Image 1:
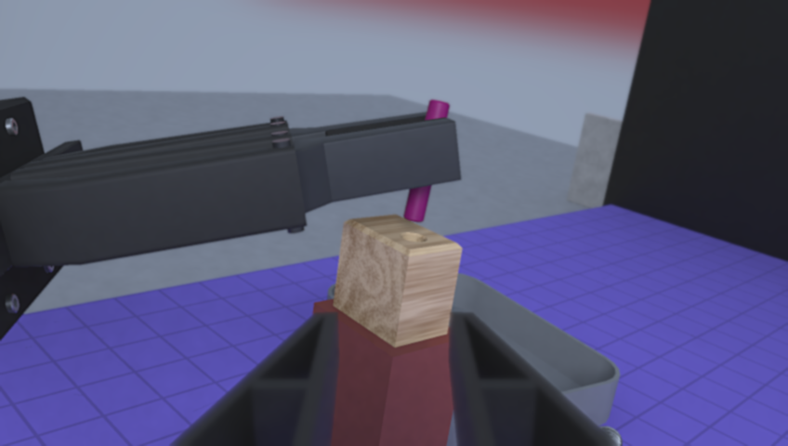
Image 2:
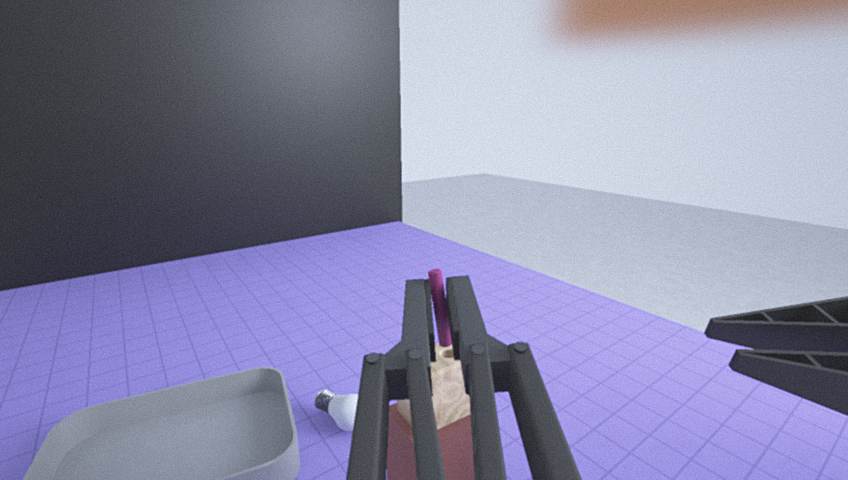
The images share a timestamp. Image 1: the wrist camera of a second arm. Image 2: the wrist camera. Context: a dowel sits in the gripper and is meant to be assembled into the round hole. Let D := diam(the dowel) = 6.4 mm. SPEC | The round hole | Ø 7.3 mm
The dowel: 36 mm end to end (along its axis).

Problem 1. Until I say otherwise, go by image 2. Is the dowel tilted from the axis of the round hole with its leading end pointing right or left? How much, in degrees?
9° right
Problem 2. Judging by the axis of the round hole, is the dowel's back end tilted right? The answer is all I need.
No
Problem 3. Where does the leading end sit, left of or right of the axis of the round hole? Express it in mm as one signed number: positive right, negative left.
-1.2
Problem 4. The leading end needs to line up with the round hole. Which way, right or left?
Right
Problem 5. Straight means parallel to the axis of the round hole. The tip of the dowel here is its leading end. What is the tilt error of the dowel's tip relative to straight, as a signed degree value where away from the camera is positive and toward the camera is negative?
-5°
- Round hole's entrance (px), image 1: (413, 237)
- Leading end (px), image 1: (413, 220)
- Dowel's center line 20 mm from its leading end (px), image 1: (427, 155)
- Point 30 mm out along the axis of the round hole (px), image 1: (429, 139)
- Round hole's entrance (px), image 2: (448, 353)
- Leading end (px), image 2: (445, 344)
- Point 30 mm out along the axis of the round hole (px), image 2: (449, 294)
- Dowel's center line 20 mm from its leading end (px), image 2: (439, 304)
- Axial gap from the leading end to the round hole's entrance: 4.8 mm
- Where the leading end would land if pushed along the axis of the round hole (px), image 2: (445, 353)
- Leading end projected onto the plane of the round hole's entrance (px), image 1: (410, 235)
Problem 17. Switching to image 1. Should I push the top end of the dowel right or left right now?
Left
